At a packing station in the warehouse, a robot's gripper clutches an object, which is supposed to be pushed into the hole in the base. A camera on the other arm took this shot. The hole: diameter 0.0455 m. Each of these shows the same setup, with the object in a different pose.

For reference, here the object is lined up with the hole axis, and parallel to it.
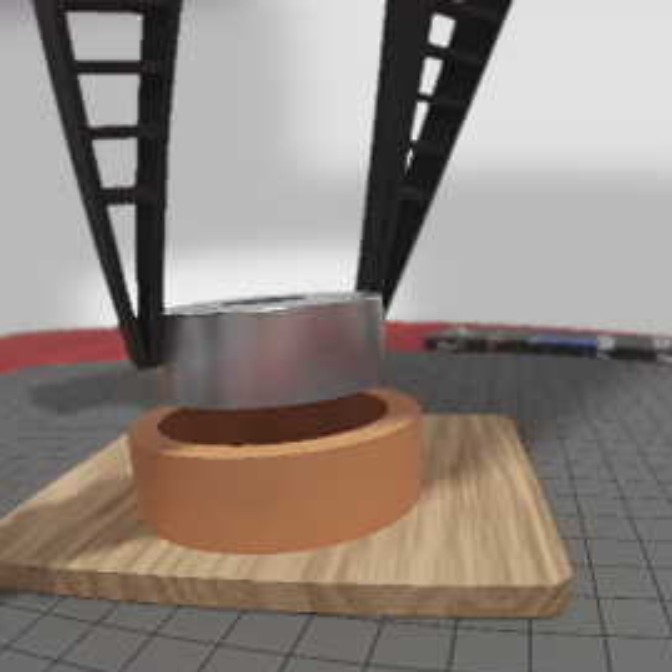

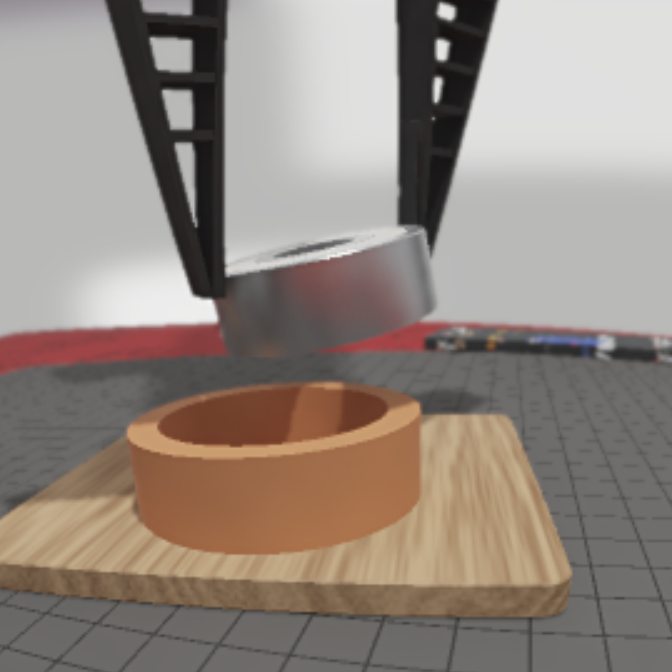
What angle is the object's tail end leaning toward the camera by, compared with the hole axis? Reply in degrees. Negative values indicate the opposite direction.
6

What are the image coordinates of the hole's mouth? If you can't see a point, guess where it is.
(272,411)

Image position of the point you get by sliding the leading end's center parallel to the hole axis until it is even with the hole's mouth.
(334,396)

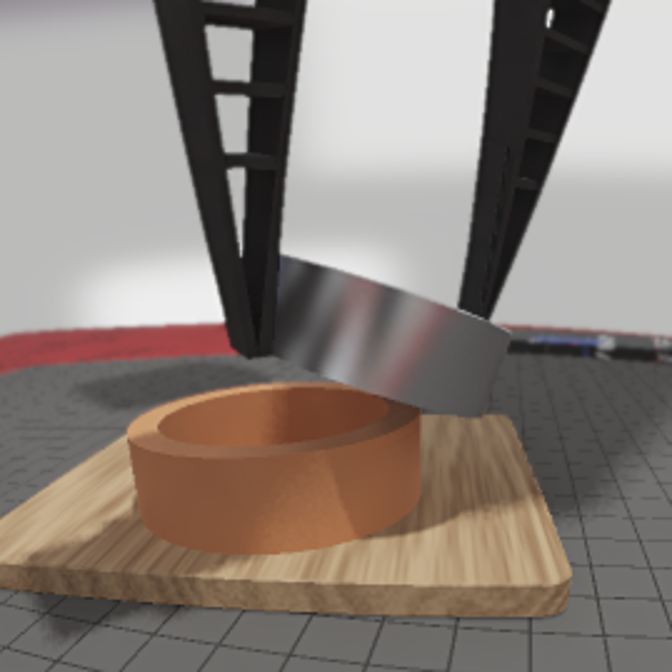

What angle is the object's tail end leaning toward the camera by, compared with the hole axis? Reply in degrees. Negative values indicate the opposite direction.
-2

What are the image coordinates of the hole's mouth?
(272,411)

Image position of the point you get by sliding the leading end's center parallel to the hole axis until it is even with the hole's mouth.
(366,417)

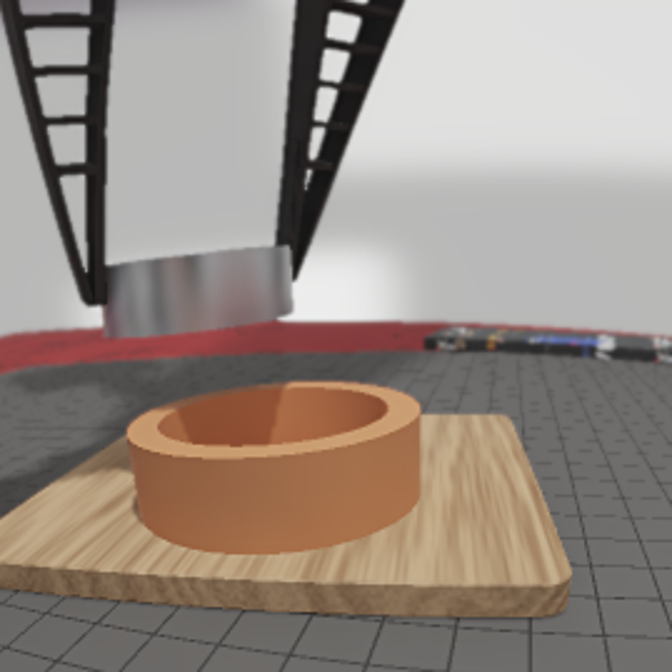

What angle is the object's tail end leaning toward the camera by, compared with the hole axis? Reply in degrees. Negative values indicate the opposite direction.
0

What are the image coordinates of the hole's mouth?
(272,411)

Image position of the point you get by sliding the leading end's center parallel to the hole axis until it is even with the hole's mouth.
(206,391)

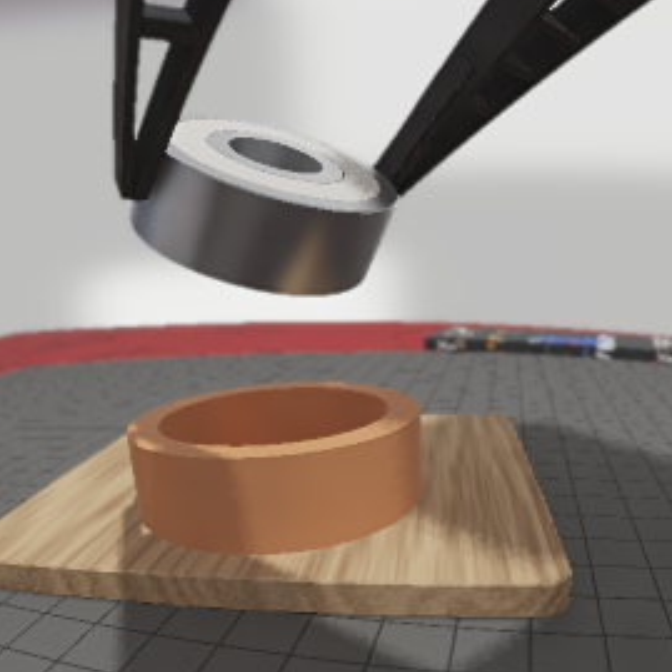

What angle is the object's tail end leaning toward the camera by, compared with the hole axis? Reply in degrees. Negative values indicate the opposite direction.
27

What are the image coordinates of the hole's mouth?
(272,411)

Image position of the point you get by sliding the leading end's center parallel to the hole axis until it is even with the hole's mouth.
(266,416)

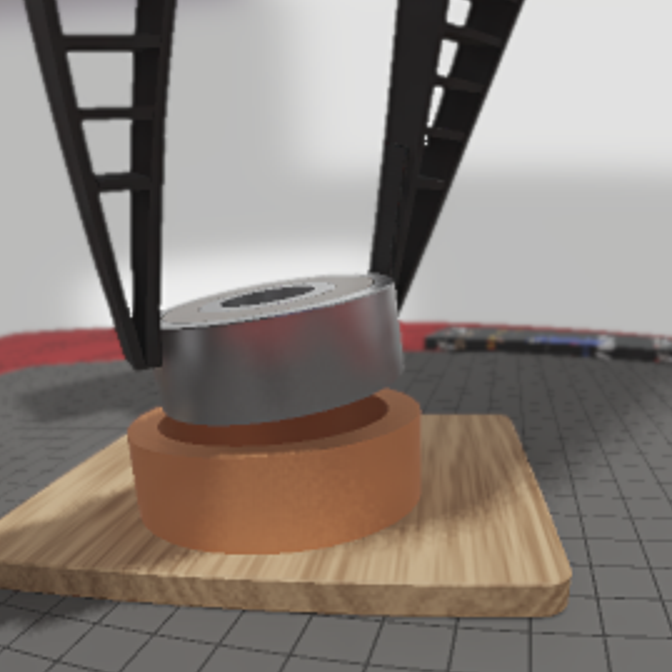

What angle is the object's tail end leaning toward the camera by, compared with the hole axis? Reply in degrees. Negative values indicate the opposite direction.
5

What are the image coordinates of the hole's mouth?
(272,411)

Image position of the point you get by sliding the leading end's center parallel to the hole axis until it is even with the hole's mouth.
(285,419)

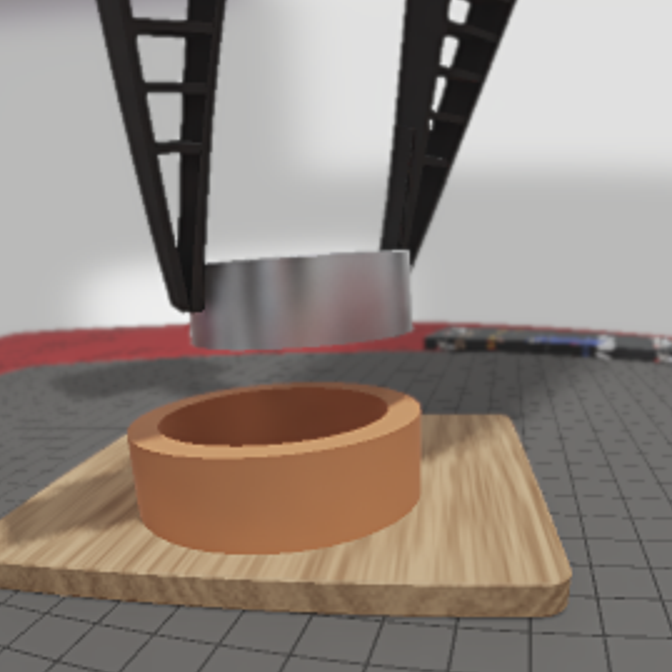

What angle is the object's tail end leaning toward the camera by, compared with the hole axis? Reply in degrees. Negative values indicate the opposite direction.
0

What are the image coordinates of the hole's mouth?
(272,411)

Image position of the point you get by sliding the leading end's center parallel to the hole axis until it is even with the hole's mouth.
(306,401)

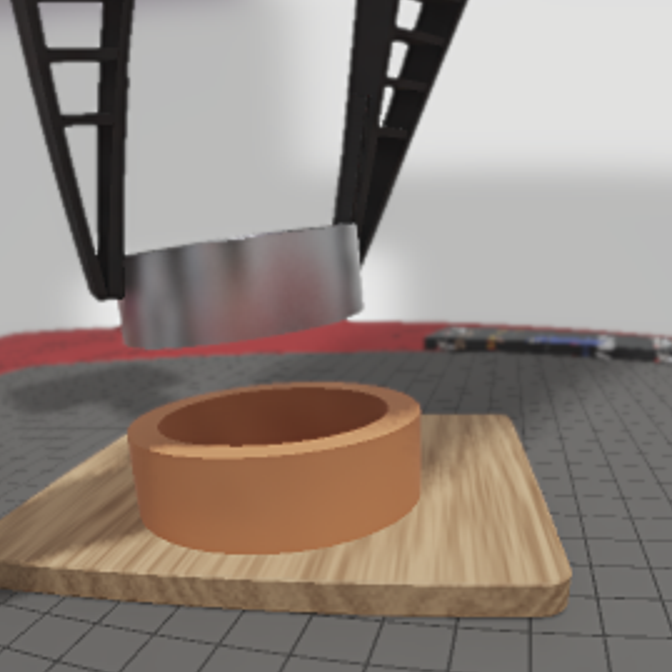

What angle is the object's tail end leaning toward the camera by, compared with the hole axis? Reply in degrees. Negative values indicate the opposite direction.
3

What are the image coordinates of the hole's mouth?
(272,411)

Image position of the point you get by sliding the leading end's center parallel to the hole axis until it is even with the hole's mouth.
(252,417)
